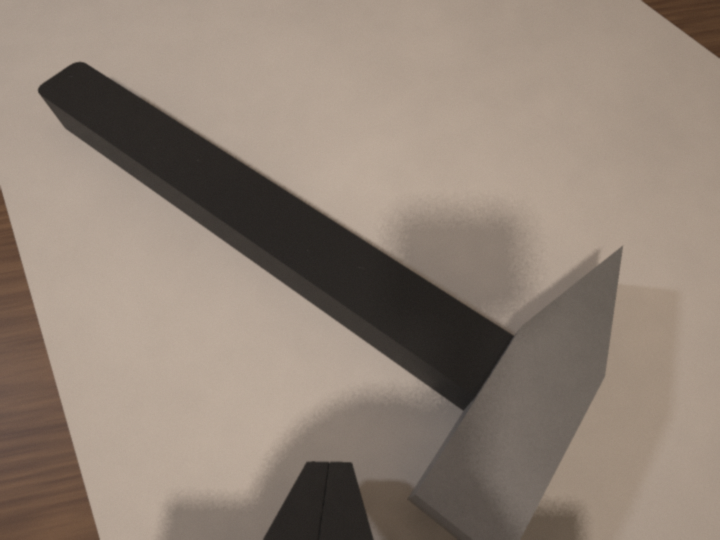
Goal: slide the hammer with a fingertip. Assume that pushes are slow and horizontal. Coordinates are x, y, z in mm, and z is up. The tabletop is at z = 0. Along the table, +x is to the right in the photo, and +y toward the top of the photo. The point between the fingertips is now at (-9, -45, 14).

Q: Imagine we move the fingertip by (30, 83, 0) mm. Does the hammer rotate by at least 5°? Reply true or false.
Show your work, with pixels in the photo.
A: The push goes from (329, 469) to (415, 234).
In the photo, it goes mostly up.
The center of mass is at (481, 377).
The push's line passes left of the center of mass.
Pushing up, left of the center of mass, turns it clockwise.
Answer: true

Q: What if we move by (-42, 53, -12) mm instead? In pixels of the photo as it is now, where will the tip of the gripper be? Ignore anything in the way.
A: (224, 319)
